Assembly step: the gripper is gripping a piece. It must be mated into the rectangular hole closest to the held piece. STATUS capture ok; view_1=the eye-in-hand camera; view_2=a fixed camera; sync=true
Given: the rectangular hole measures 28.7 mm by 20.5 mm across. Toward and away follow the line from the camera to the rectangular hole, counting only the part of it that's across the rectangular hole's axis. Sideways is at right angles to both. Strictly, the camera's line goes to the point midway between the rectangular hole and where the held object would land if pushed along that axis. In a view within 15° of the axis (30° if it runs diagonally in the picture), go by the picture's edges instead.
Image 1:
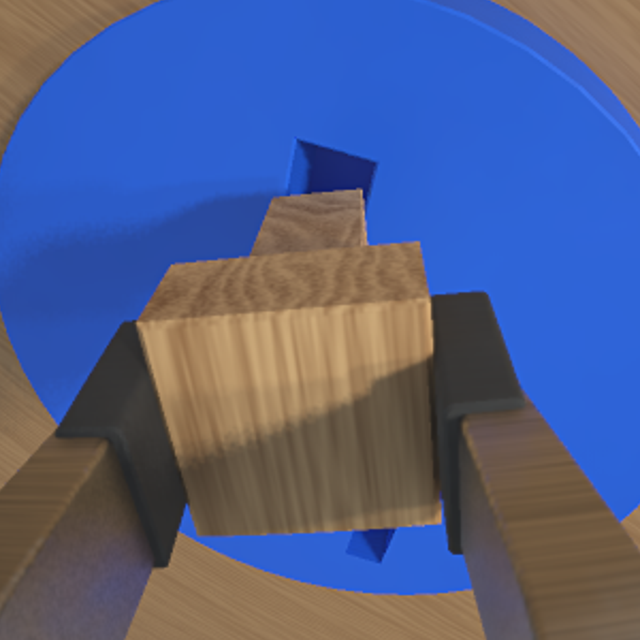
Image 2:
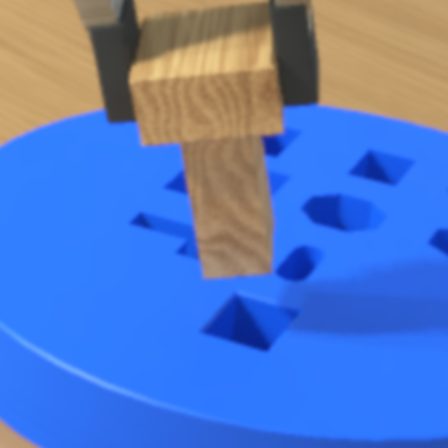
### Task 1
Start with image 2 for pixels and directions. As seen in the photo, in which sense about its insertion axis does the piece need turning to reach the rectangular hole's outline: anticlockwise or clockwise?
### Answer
clockwise

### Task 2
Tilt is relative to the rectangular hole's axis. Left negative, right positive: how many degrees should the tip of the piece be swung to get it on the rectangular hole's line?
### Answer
-13°

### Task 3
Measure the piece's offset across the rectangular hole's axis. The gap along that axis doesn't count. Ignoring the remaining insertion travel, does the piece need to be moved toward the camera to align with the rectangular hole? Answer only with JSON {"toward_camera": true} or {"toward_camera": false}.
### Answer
{"toward_camera": true}

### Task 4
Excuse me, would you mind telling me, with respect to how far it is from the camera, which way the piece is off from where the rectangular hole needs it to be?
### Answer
Too far from the camera

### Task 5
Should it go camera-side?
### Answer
Yes.

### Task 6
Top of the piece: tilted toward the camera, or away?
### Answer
Toward

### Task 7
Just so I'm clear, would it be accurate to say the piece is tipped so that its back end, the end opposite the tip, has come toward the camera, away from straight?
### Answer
Yes

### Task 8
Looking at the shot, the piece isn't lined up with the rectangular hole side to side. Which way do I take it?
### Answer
Right
